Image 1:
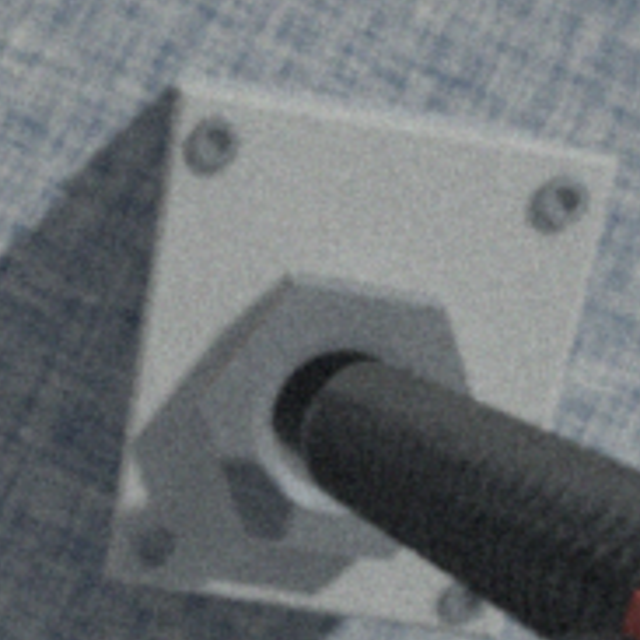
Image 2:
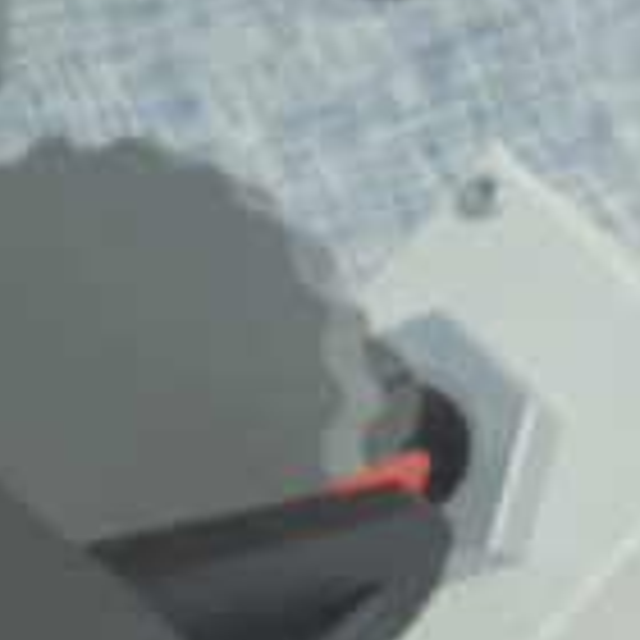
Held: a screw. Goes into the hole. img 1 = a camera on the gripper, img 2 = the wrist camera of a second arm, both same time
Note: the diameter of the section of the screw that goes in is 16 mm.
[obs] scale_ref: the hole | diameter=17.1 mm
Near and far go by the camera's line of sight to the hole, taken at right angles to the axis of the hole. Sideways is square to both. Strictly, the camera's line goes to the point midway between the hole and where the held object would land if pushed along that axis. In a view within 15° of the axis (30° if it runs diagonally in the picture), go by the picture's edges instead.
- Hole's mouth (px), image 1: (343, 426)
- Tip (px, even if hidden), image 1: (365, 433)
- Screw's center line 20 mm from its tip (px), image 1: (453, 481)
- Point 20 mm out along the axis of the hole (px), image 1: (358, 465)
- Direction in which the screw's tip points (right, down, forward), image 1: [-0.31, -0.37, 0.88]
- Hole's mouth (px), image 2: (400, 448)
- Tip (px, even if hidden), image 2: (354, 401)
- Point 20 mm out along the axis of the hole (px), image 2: (324, 413)
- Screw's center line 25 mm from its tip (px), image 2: (305, 400)
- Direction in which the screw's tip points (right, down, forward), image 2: [0.14, -0.02, 0.99]
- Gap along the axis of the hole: 17.4 mm
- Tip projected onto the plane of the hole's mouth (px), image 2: (419, 432)
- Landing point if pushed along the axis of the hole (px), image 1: (351, 401)
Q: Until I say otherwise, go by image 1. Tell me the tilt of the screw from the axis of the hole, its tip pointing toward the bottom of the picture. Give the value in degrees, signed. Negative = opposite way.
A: -1
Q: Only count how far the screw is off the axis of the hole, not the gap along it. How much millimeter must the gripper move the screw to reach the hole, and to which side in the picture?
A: 0.9 mm to the left
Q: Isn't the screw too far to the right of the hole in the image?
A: Yes
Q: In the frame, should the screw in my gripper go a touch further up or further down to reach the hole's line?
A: down
